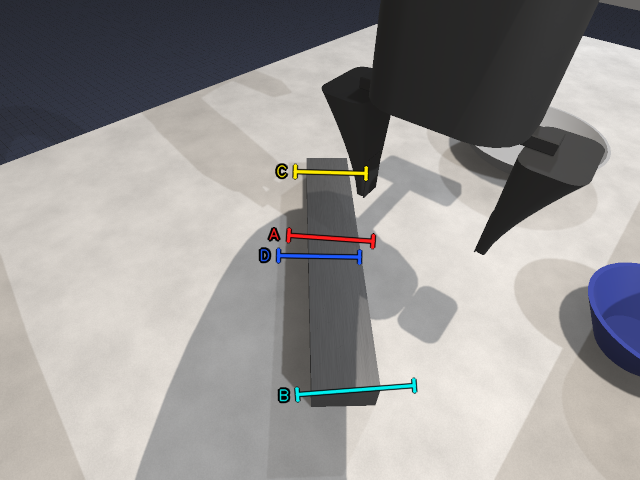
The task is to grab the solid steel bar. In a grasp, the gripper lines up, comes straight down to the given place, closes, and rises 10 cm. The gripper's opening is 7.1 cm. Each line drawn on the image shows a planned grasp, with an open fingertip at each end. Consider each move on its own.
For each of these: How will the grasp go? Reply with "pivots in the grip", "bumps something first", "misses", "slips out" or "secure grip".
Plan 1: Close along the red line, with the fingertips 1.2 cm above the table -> pivots in the grip
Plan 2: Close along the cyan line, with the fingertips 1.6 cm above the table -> pivots in the grip
